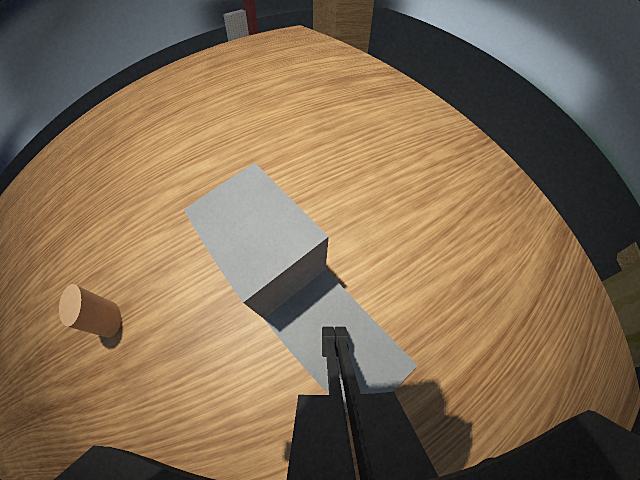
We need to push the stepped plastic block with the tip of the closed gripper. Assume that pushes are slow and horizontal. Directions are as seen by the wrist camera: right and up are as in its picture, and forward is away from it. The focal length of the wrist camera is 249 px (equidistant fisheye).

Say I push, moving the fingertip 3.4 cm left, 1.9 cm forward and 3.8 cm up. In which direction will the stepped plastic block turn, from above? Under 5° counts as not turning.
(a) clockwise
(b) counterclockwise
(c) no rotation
c

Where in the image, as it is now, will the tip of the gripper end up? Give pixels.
(282, 271)

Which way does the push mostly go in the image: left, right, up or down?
up

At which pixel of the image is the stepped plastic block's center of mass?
(276, 267)

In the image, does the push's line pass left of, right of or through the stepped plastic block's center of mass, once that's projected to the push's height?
Through it
